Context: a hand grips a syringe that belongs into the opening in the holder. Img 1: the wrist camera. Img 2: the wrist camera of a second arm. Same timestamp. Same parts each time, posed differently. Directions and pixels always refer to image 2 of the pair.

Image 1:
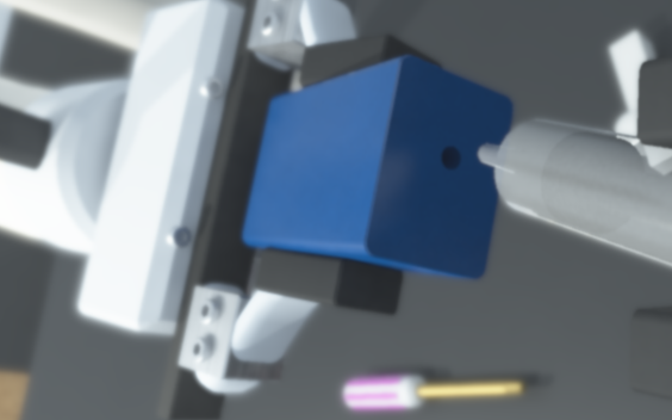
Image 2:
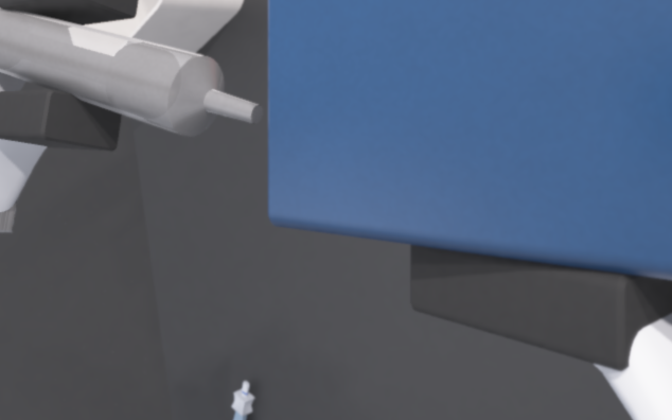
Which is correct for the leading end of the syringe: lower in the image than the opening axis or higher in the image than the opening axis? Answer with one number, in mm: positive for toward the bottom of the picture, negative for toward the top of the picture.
-0.2

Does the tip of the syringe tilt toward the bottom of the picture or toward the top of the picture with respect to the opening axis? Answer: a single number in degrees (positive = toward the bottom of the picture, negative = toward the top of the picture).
+13

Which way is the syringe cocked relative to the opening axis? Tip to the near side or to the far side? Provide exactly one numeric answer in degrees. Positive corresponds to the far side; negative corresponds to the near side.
+2

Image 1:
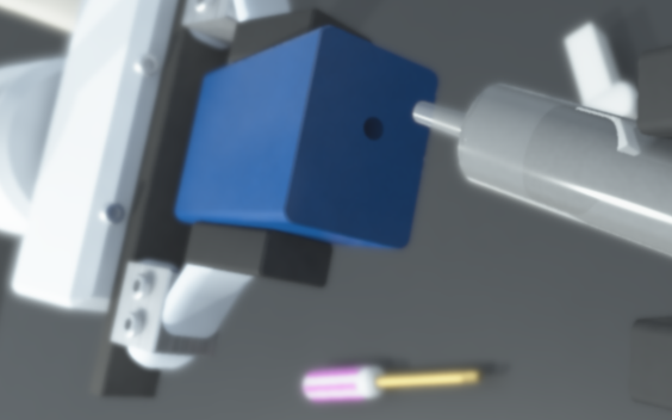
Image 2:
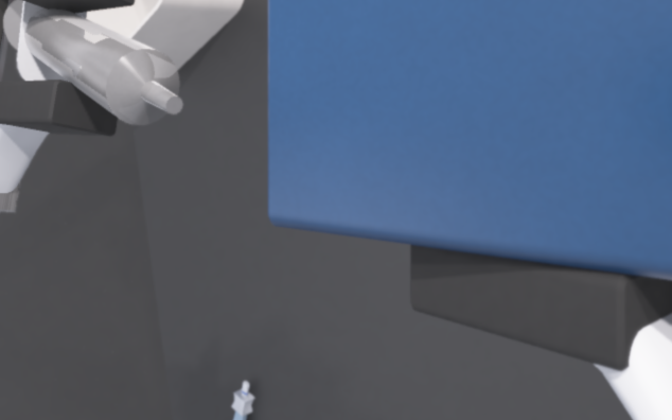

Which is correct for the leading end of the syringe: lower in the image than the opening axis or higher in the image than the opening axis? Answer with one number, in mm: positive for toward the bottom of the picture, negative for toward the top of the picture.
-1.5

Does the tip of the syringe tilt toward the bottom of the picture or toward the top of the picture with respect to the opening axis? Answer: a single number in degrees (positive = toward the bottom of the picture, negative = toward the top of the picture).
+15

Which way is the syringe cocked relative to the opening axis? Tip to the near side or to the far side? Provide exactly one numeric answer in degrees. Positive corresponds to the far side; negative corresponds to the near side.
-19
